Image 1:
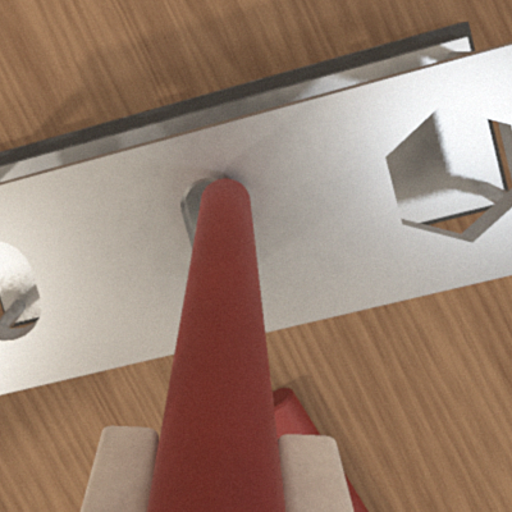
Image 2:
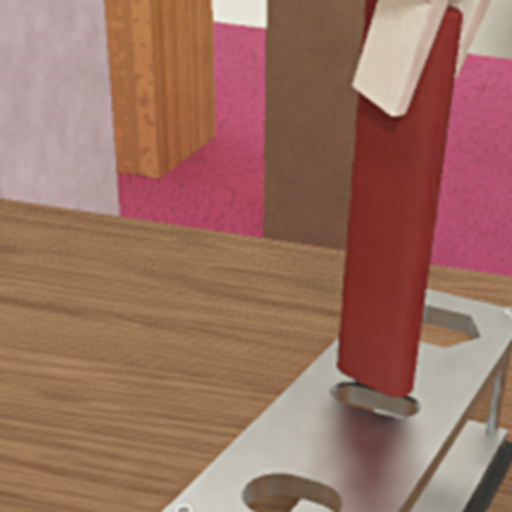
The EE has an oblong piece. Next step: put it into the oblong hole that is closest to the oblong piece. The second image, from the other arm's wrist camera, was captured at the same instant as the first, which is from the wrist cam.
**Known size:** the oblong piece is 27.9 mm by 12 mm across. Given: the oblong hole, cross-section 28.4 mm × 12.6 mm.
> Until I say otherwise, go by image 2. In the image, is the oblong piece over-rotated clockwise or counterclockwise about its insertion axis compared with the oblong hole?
clockwise
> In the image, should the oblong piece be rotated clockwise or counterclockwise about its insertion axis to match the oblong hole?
counterclockwise
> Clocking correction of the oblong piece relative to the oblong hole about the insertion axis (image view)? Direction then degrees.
CCW 16 deg
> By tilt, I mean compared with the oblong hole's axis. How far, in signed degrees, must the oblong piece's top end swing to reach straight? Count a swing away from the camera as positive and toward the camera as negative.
+2°
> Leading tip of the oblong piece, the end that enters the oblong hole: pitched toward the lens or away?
Away
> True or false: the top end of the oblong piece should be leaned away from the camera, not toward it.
True
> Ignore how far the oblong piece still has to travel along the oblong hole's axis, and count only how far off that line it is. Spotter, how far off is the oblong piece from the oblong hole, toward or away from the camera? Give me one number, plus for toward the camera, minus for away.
-2.8 mm
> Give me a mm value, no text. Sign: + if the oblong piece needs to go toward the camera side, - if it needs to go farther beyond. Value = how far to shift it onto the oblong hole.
2.8
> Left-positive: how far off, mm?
0.8 mm
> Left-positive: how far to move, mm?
-0.8 mm
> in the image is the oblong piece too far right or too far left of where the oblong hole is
too far left
